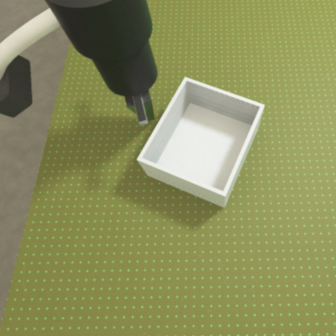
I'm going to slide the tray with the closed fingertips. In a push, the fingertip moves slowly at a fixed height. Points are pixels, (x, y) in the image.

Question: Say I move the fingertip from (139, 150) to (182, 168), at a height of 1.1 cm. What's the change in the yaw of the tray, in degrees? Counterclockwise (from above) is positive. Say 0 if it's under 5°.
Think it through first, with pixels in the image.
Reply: In the image, it goes mostly right.
The center of mass is at (204, 143).
The push's line passes below the center of mass.
Pushing right, below the center of mass, turns it counterclockwise.
Answer: 29
